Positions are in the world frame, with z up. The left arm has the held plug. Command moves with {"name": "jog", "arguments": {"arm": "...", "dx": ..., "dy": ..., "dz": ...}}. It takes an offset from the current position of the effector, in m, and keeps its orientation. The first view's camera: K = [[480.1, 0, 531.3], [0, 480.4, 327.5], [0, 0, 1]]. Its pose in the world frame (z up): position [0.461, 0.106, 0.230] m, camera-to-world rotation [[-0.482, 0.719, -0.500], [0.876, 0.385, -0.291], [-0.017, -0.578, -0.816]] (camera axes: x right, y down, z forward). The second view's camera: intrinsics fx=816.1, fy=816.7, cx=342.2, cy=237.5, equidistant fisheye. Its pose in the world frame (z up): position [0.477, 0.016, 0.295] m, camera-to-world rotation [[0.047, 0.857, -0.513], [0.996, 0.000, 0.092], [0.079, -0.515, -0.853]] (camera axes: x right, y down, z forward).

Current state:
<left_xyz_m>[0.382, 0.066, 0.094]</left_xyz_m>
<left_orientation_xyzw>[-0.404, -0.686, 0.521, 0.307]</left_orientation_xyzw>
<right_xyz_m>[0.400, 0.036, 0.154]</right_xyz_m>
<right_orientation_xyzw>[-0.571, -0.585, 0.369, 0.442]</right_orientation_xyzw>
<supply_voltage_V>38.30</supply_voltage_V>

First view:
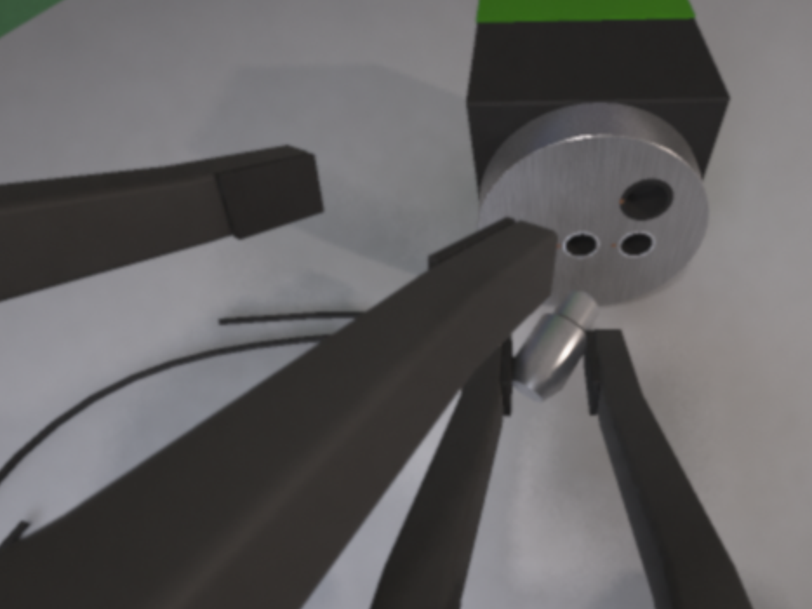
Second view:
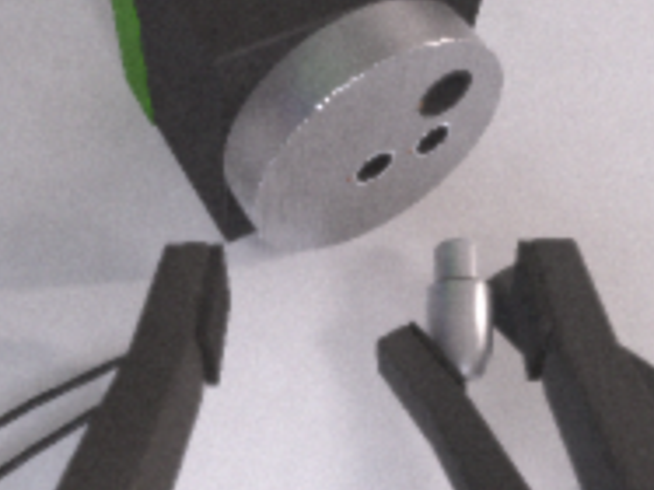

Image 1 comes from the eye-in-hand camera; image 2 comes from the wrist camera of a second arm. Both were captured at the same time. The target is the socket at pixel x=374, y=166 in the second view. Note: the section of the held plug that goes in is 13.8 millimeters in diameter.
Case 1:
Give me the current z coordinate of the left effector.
0.094

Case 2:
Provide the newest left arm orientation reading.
[-0.404, -0.686, 0.521, 0.307]

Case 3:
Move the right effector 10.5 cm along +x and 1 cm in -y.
{"name": "jog", "arguments": {"arm": "right", "dx": 0.105, "dy": -0.010, "dz": 0.000}}
